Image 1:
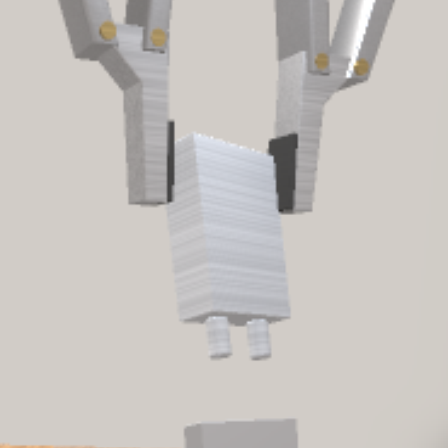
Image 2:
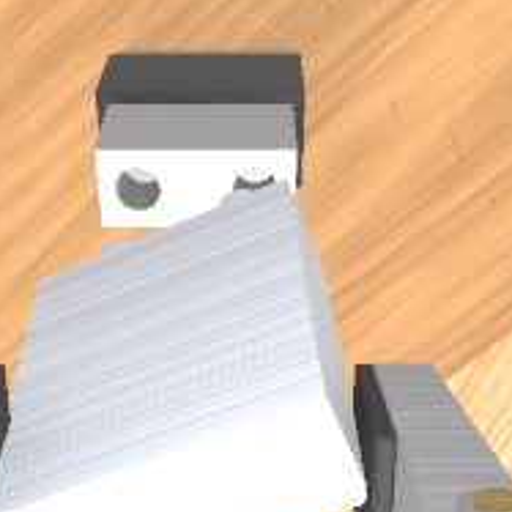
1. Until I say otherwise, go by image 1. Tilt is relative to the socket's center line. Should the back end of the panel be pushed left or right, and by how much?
Right, 3°
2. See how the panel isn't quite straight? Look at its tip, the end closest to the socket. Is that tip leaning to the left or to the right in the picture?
Right
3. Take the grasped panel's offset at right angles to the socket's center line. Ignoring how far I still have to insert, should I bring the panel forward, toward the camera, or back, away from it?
I should bring it back.
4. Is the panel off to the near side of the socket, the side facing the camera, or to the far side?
near
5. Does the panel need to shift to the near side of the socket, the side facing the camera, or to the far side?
far
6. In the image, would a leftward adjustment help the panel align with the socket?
Yes
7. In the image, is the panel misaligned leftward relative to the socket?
No
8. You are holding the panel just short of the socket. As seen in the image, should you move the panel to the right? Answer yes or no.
No
